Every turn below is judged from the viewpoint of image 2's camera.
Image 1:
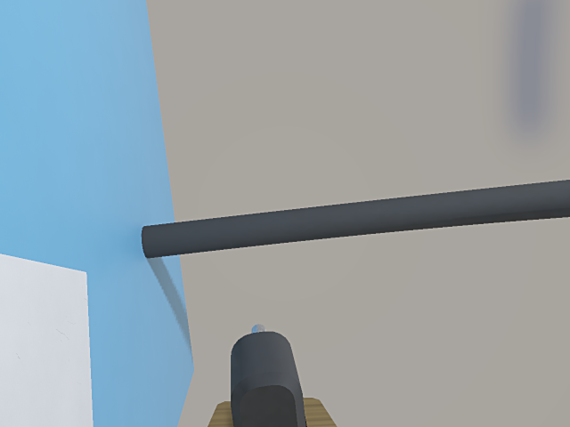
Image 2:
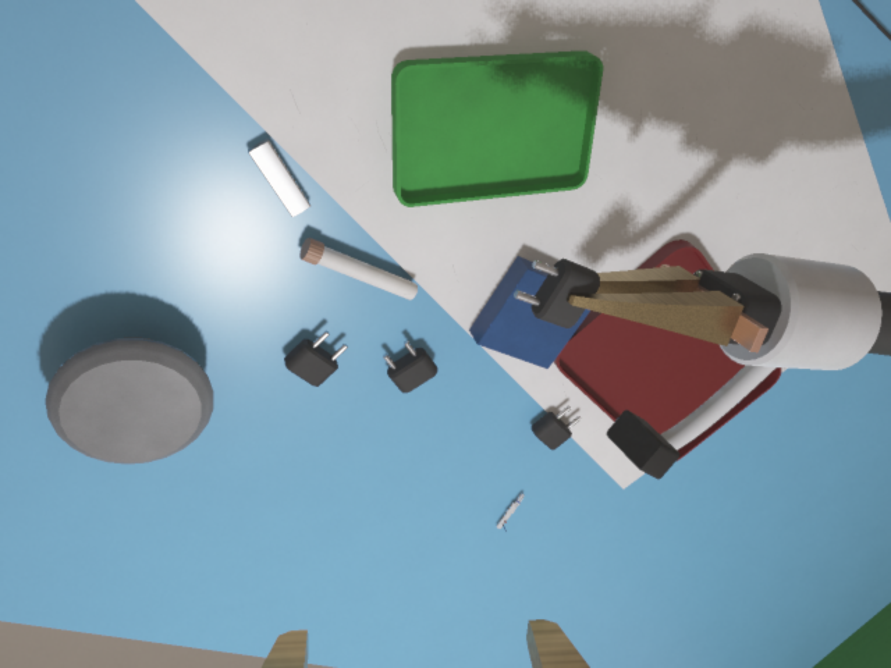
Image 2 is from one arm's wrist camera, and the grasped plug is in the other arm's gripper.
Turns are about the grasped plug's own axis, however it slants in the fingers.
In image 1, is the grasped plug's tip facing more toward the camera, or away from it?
away

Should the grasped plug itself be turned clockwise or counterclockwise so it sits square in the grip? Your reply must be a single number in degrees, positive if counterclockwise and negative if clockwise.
7

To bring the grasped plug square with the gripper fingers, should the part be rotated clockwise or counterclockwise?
counterclockwise
